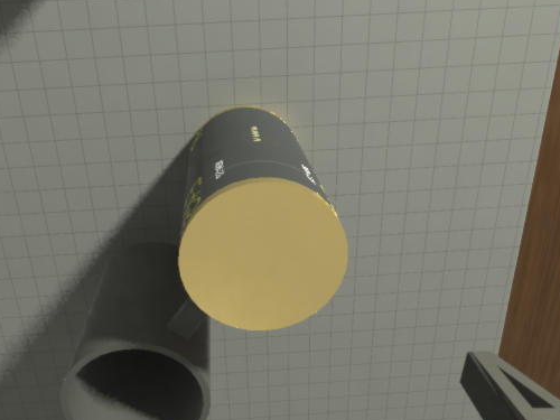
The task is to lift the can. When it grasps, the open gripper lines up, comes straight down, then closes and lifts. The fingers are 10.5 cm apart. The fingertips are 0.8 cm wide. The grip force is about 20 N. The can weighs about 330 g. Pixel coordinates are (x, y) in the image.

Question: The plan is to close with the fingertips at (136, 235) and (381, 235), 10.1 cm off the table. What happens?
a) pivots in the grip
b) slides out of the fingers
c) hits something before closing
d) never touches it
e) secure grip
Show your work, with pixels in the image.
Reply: Way in: clear.
The fingers overlap it by 2.1 cm from their tips.
Width at the pads: 6.5 cm
Once gripped, the pads press on it head-on.
Weight: about 330 g
Center of mass: (252, 199), 0.1 cm horizontally from the middle of where it's gripped
The pads can hold that.
Answer: e
